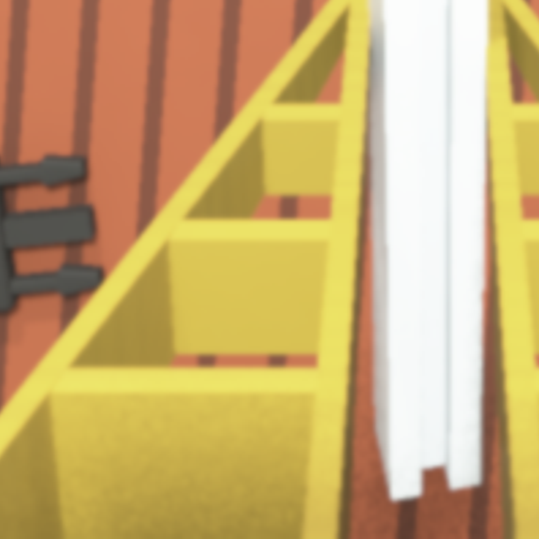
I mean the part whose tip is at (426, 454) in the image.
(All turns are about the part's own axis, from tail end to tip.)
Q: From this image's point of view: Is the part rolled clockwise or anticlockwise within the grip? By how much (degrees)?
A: Anticlockwise, 12°

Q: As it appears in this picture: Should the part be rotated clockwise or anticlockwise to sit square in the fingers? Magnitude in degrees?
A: Clockwise, 12°

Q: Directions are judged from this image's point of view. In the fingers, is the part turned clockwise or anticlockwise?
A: Anticlockwise

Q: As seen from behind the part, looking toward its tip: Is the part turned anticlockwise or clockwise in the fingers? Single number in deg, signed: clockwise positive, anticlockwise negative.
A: -12
